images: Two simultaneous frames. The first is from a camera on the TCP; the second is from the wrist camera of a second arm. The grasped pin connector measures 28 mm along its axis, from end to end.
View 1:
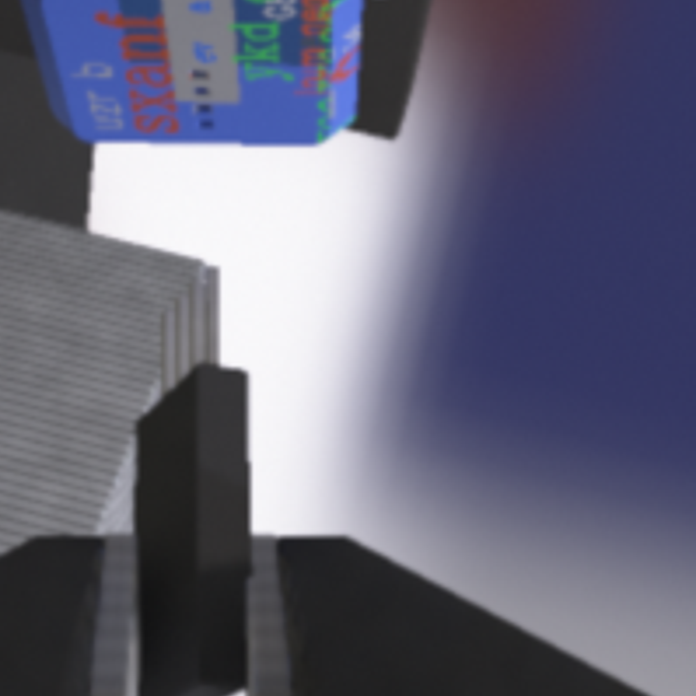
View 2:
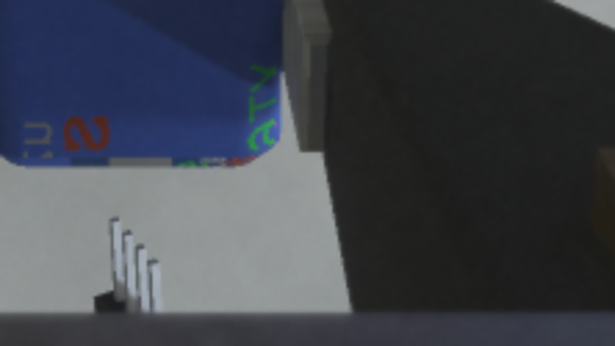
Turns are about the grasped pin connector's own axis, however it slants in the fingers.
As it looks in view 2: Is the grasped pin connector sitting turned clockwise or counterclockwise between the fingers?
Counterclockwise

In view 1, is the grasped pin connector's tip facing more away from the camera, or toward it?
Away
